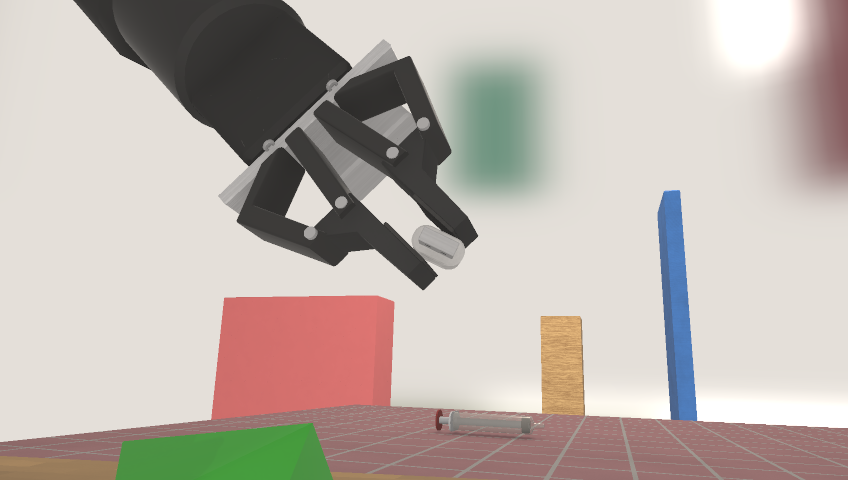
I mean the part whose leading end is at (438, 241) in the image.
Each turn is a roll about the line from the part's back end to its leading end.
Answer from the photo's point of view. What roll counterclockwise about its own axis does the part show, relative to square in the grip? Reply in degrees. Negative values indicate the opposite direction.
19
